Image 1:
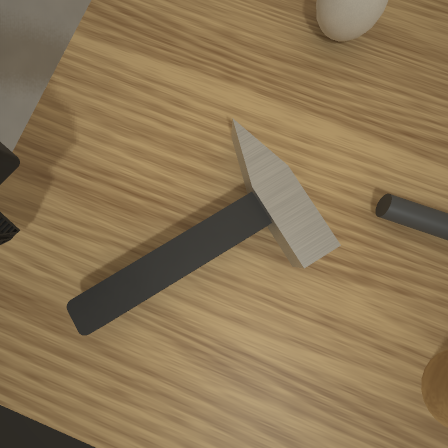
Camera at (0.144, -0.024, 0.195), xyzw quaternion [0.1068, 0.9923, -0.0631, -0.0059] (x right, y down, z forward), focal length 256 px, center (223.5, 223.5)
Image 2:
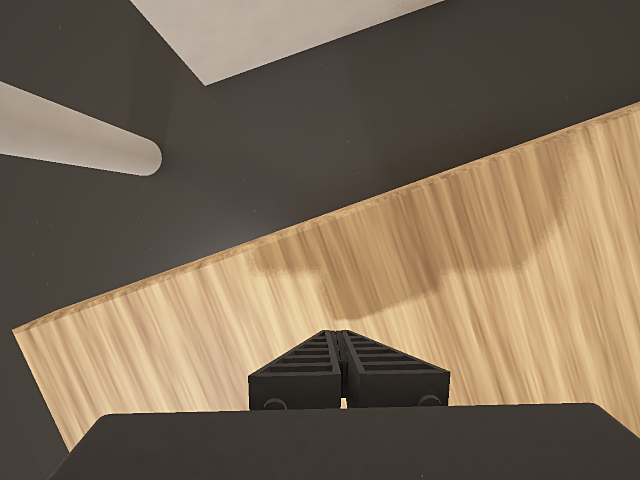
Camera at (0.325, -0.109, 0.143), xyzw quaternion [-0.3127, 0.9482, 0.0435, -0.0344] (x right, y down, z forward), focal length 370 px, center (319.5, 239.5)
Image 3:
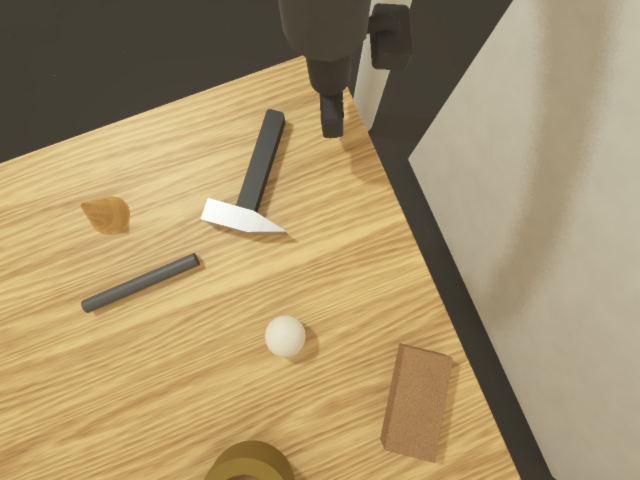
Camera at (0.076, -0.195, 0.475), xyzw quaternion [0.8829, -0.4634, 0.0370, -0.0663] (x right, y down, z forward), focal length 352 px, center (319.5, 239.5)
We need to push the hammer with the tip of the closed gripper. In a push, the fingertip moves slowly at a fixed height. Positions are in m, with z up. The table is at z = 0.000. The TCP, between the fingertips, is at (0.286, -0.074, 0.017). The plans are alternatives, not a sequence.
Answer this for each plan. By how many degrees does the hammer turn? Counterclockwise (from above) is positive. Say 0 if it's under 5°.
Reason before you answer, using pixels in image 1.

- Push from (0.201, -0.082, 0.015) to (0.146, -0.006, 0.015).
Center of mass: (271, 207)
Path: (129, 194) to (227, 283)
Looking along the push, its line passes 0.061 m right of the center of mass.
Pushing on the right turns it counterclockwise.
Answer: 41

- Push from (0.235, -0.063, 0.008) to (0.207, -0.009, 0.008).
Center of mass: (271, 207)
Path: (91, 230) to (141, 297)
Looking along the push, its line passes 0.112 m right of the center of mass.
Pushing on the right turns it counterclockwise.
Answer: 15

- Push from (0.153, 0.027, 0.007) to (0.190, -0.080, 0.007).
Center of mass: (271, 207)
Path: (227, 332) to (148, 196)
Looking along the push, its line passes 0.073 m left of the center of mass.
Pushing on the left turns it clockwise.
Answer: -46

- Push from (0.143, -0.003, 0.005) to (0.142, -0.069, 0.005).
Center of mass: (271, 207)
Path: (231, 285) to (213, 198)
Looking along the push, its line passes 0.039 m left of the center of mass.
Pushing on the left turns it clockwise.
Answer: -50

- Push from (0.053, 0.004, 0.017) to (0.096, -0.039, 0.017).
Center of mass: (271, 207)
Path: (363, 269) to (286, 221)
Looking along the push, its line passes 0.003 m left of the center of mass.
That leaves almost no lever to turn it.
Answer: 0
